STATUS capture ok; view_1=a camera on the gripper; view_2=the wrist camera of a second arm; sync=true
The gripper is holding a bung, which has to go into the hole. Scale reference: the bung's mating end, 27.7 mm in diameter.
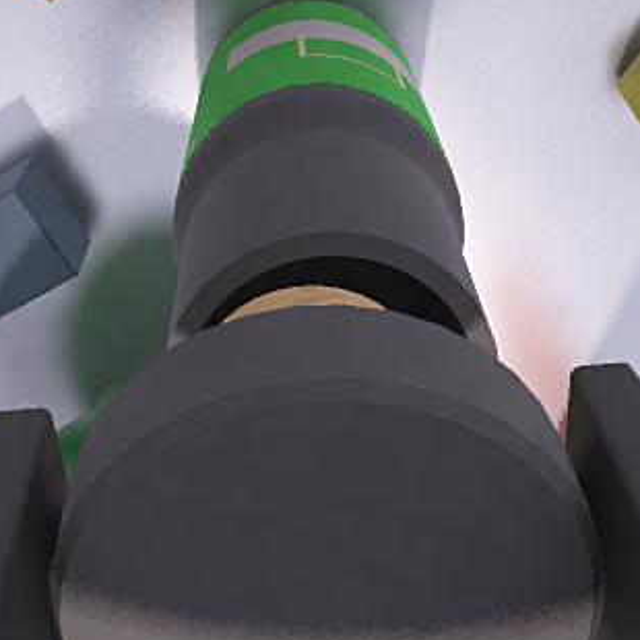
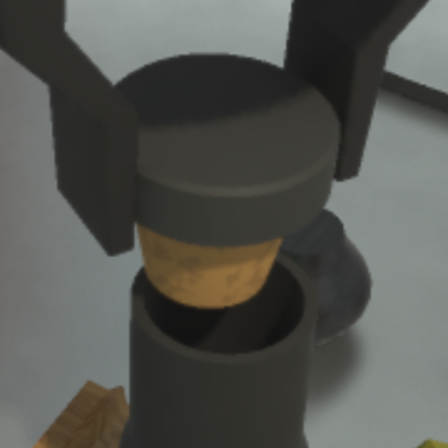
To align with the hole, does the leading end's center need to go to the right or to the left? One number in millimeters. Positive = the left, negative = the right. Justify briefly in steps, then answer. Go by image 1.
Leading end at [310, 393], hole at [331, 394]
Gap along the axis ≈ 5.7 mm
Pushed straight in, it lands at [308, 365]
Its miss has a component of 20.7 px to the left
Scale that way ≈ 10.31 px/mm
Offset = 20.7 / 10.31 = 2.0 mm
Final answer: -2.0

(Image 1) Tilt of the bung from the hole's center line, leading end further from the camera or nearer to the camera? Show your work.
Leading end at [310, 393]
30 mm back along its center line: [327, 608]
If it were straight, that would be at [320, 596]
The difference has a component of 12.2 px further from the camera
At about 11.13 px/mm, that's 12.2 / 11.13 = 1.1 mm
Its rear end leans asin(1.1 / 30) = 2° that way, so its leading end points nearer to the camera
Final answer: nearer

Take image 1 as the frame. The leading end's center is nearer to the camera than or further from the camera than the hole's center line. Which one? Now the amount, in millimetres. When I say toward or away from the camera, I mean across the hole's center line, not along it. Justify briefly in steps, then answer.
Image 1: leading end at [310, 393], hole at [331, 394]
Image 2: leading end at [205, 264], hole at [223, 297]
Let g be the gap along the axis, d the offset away from image 1's camera, and s the offset to the right in image 1
s ≈ -2.0 mm
In image 1 it looks -0.2 mm out along the axis: 0.47 g + 0.88 d + 0.02 s = -0.2
In image 2 it looks 5.4 mm out along the axis: 0.74 g - 0.56 d + 0.37 s = 5.4
Solving: g = 5.8 mm, d = -3.3 mm
Final answer: nearer, 3.3 mm
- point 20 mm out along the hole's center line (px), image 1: [340, 508]
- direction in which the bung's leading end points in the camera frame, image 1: [-0.04, -0.58, 0.82]
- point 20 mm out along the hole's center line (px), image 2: [229, 208]
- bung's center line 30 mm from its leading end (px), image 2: [218, 127]
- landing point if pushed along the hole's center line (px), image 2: [204, 289]

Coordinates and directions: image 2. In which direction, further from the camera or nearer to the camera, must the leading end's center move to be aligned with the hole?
nearer

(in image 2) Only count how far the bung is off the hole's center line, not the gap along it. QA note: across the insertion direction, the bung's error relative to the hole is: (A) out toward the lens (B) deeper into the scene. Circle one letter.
B
